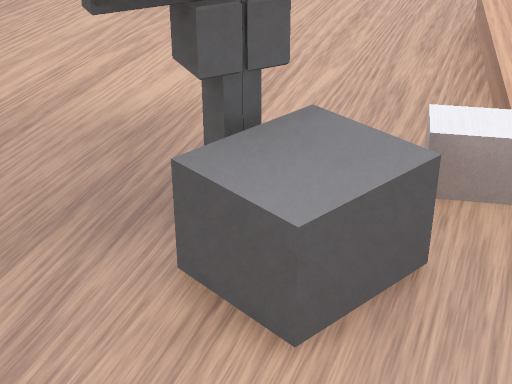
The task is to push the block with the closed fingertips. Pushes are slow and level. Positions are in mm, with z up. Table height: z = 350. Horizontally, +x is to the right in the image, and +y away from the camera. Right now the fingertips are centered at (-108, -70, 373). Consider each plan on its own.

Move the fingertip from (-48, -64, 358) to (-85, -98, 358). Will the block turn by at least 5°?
Yes

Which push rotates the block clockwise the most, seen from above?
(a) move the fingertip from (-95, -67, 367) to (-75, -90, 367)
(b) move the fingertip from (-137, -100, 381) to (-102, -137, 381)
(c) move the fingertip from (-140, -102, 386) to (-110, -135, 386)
(a)

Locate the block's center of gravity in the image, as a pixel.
(304, 213)

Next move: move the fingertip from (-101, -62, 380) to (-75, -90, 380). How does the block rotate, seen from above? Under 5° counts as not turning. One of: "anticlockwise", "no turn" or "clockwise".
clockwise

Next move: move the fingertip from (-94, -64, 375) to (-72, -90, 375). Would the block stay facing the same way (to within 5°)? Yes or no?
No

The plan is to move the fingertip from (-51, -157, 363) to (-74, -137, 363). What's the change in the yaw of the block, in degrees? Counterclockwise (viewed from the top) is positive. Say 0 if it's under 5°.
-16

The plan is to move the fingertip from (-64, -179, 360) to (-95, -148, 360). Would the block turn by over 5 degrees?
Yes.

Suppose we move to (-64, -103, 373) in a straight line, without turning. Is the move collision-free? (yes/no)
no
